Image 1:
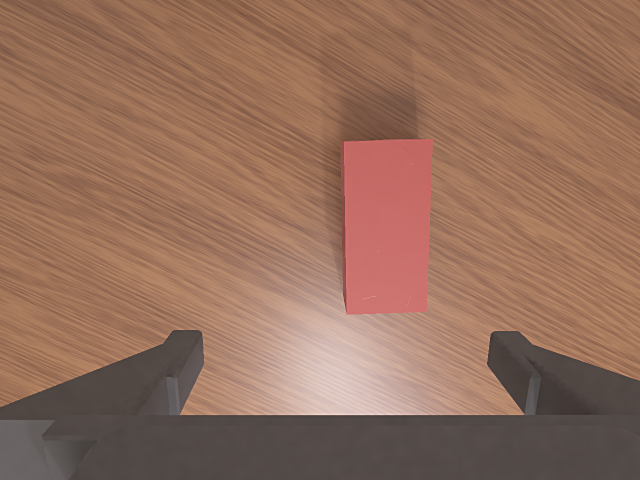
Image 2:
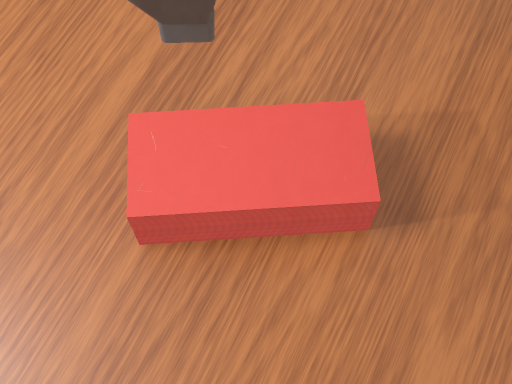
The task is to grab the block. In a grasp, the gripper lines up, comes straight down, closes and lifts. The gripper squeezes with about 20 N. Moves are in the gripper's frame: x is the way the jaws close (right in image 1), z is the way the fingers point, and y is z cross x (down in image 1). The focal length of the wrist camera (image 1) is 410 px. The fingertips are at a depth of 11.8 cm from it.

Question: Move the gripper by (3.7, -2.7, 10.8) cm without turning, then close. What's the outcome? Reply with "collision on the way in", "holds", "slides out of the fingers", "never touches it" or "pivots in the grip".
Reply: holds
